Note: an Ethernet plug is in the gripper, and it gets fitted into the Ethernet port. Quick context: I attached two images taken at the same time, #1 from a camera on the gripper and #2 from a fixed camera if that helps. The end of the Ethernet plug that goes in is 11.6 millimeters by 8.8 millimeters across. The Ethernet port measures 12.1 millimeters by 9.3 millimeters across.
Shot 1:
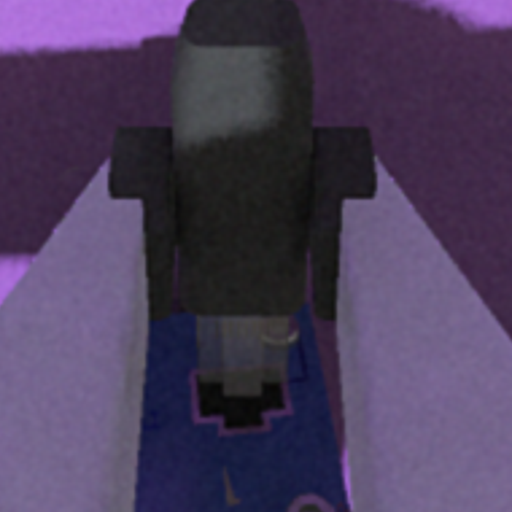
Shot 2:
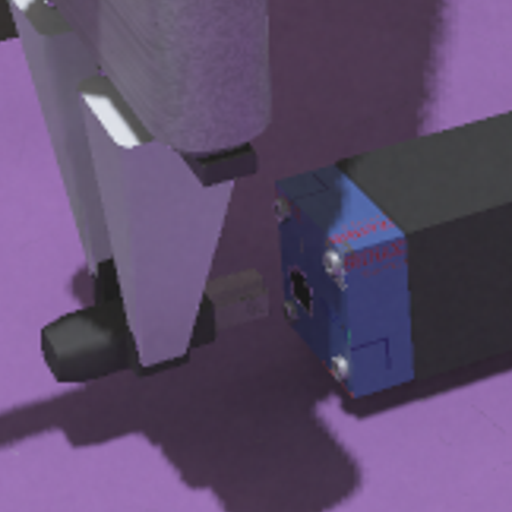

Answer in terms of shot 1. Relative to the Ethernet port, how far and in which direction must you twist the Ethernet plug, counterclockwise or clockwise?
Twist it 6° counterclockwise.
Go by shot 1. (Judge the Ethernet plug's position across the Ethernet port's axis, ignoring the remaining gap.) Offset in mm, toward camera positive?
3.6 mm
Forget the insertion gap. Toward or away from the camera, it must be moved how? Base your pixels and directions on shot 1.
Away from the camera
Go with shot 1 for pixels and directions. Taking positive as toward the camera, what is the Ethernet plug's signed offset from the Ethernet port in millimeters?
+3.6 mm
